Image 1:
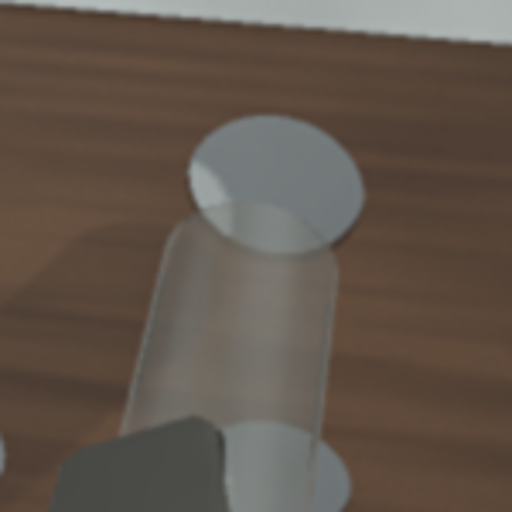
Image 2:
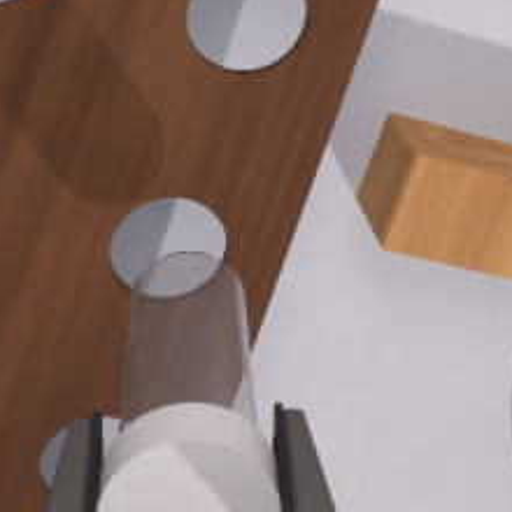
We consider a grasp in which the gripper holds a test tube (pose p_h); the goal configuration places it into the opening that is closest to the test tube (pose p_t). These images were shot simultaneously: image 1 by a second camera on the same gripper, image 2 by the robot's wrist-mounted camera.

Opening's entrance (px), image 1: (274, 191)
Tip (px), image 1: (251, 261)
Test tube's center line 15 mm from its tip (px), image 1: (231, 374)
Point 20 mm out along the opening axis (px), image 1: (246, 310)
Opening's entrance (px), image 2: (168, 251)
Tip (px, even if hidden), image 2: (187, 298)
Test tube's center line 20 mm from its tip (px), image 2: (188, 379)
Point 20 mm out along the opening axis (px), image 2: (179, 319)
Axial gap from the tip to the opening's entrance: 14 mm
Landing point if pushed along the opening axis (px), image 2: (178, 251)
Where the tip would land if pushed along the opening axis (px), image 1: (271, 179)
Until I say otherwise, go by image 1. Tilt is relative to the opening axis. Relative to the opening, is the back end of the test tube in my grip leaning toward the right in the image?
Yes
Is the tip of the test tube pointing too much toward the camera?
Yes
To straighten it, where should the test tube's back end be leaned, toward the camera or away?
It should be leaned toward the camera.
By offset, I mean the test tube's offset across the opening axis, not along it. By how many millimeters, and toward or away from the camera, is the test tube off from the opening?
2 mm toward the camera.
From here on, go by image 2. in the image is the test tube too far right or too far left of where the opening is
too far right
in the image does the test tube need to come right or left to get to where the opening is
left
